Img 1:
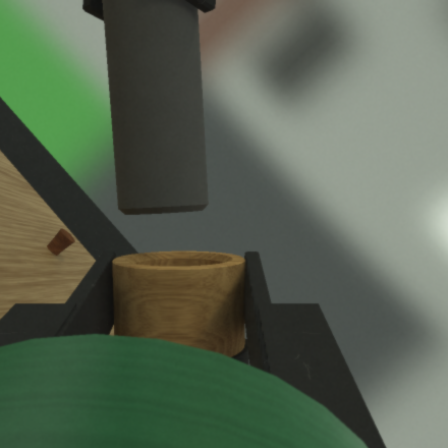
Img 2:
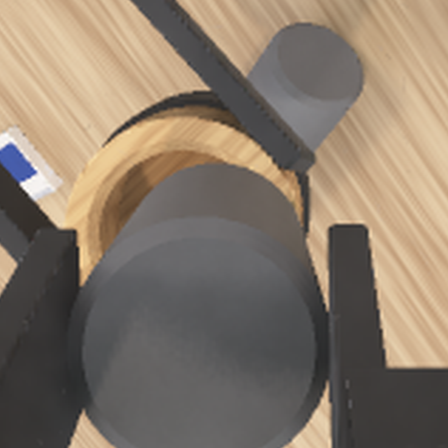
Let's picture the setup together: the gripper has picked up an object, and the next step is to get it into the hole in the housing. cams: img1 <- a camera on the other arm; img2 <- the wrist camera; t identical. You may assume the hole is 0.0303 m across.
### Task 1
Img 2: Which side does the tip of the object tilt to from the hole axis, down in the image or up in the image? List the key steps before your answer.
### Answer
Tip at (216, 249)
50 mm back along its center line: (207, 304)
If it were straight, that would be at (191, 316)
The difference has a component of 11.5 px up in the image
At about 7.55 px/mm, that's 11.5 / 7.55 = 1.5 mm
Its tail end leans asin(1.5 / 50) = 2° that way, so its tip points down in the image
=> down
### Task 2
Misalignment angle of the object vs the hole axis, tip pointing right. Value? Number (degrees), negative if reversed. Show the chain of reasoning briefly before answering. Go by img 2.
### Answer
Tip at (216, 249)
50 mm back along its center line: (207, 304)
If it were straight, that would be at (191, 316)
The difference has a component of 16.7 px right
At about 7.72 px/mm, that's 16.7 / 7.72 = 2.2 mm
Its tail end leans asin(2.2 / 50) = 3° that way, so its tip points left
=> -3
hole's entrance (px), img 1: (179, 258)
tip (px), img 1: (164, 212)
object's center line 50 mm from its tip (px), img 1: (153, 54)
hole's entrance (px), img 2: (183, 236)
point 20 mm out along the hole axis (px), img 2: (171, 256)
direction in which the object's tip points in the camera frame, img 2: [-0.06, -0.11, 0.99]
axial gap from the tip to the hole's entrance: 14.6 mm
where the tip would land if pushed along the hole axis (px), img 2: (222, 235)
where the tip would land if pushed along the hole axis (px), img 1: (164, 256)
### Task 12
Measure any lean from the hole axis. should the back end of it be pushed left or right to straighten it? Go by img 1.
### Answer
right
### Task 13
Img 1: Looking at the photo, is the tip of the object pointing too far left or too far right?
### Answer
It's pointing too far right.
